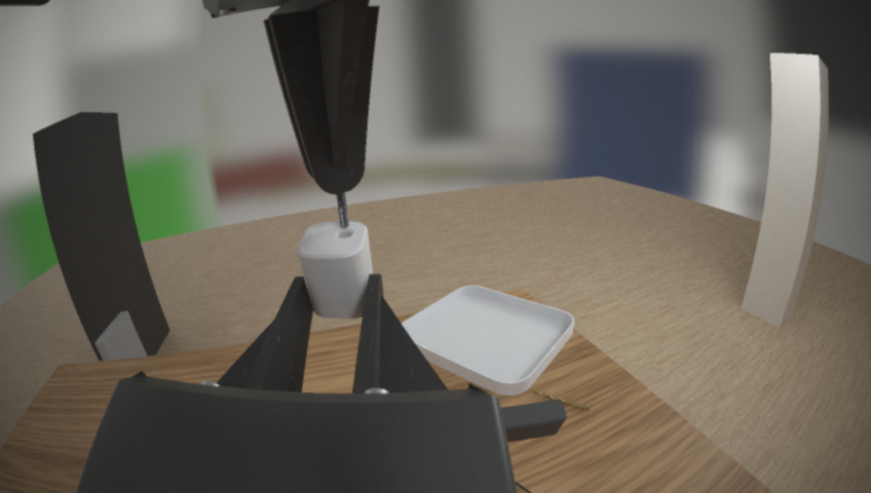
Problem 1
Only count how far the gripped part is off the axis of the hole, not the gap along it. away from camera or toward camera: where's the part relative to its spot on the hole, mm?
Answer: away from camera, 3.7 mm
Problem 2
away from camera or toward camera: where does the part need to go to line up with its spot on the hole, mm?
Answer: toward camera, 3.7 mm
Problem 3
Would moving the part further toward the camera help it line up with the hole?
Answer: Yes
